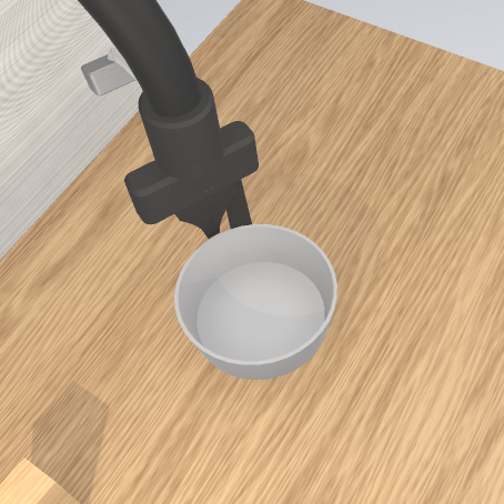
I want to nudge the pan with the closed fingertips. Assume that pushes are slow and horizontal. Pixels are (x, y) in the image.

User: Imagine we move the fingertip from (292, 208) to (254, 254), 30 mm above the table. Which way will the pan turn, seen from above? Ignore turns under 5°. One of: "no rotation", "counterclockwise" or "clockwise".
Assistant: counterclockwise
